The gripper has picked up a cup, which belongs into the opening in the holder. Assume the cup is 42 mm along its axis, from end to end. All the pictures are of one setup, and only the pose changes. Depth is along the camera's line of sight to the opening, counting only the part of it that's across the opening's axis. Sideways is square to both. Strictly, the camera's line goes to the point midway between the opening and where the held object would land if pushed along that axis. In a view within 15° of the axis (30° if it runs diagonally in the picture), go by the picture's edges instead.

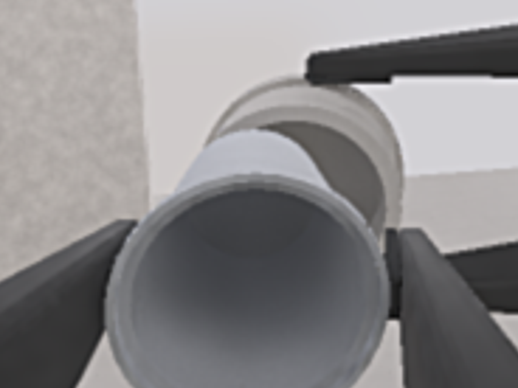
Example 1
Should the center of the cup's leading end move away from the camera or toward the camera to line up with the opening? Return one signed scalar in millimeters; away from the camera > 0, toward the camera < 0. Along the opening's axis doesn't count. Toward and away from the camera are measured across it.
3.8

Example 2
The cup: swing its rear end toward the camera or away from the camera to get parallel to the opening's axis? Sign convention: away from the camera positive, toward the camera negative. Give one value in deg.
3
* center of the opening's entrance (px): [295, 208]
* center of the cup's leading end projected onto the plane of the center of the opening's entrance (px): [260, 178]
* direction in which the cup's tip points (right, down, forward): [-0.20, -0.16, 0.97]

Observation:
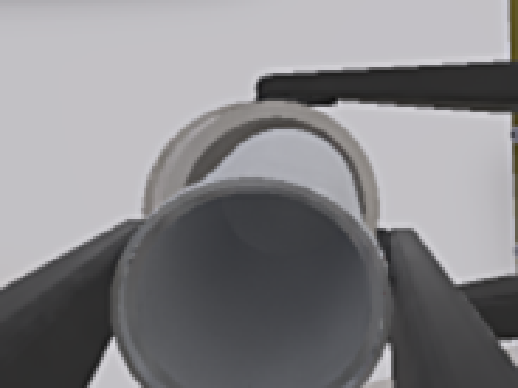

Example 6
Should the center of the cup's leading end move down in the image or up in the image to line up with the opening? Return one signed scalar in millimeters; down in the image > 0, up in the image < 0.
3.0

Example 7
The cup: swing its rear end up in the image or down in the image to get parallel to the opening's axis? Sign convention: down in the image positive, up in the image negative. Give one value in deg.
-18
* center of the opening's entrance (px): [276, 210]
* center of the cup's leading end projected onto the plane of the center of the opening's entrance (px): [276, 194]
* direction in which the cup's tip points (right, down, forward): [-0.06, -0.18, 0.98]

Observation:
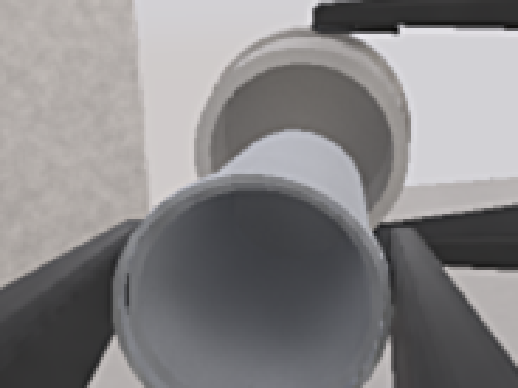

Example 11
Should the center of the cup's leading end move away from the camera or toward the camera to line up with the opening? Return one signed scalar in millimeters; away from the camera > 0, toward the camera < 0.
-4.9
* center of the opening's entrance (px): [302, 153]
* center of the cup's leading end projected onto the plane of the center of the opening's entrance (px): [299, 178]
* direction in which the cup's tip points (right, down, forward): [-0.03, -0.16, 0.99]

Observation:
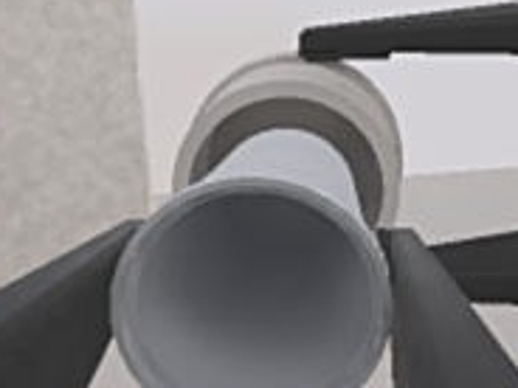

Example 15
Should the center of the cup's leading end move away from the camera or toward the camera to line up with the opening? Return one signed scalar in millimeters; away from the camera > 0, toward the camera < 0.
0.0

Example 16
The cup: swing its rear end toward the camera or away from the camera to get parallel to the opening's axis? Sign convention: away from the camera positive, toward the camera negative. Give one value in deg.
0
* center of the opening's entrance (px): [287, 191]
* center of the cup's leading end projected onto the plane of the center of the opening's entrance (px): [287, 191]
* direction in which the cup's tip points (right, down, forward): [-0.06, -0.18, 0.98]

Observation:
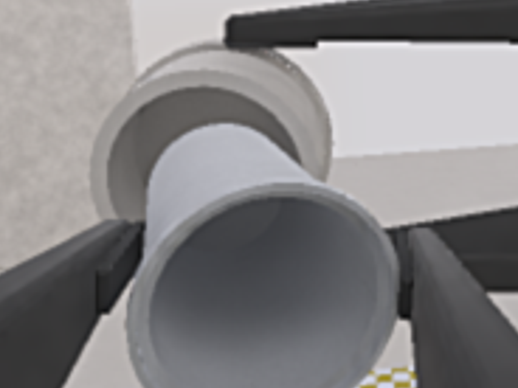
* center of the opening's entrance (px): [205, 180]
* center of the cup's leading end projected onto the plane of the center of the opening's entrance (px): [224, 181]
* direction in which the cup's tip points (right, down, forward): [-0.37, -0.22, 0.90]

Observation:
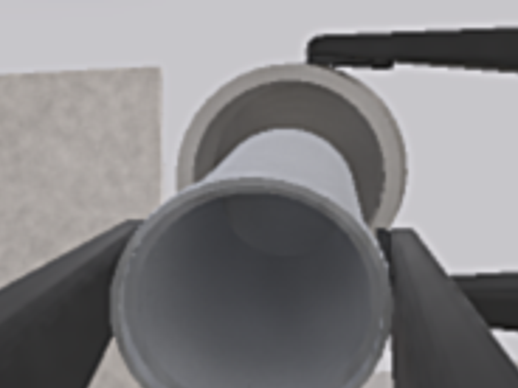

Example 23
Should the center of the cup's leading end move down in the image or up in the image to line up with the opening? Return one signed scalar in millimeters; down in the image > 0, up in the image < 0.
-3.1

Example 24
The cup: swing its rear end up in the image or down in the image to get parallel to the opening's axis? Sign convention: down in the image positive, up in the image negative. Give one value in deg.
-14
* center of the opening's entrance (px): [289, 175]
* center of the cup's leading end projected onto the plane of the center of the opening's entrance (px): [288, 193]
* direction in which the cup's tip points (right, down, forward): [-0.06, -0.18, 0.98]

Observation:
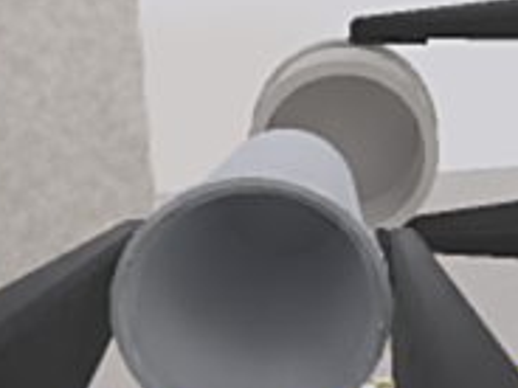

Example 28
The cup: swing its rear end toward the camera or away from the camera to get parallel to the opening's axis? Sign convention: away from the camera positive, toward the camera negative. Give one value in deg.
0
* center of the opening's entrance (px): [343, 154]
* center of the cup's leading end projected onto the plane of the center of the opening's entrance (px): [298, 152]
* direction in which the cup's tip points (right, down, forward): [-0.06, -0.18, 0.98]

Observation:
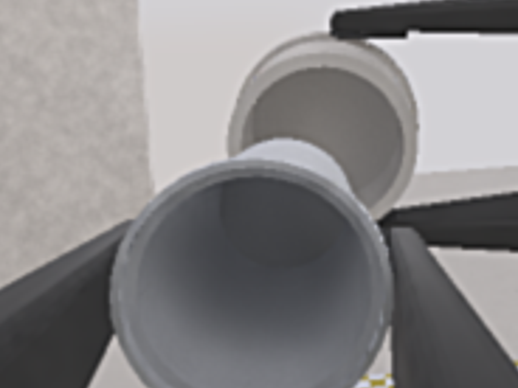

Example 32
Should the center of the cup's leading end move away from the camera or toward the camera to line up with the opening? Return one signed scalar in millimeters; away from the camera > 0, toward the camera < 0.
-3.9

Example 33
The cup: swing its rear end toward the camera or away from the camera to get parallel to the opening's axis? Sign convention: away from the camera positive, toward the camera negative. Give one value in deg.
5
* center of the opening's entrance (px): [323, 146]
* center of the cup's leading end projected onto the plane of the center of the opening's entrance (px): [297, 159]
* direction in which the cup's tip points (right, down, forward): [-0.08, -0.09, 0.99]
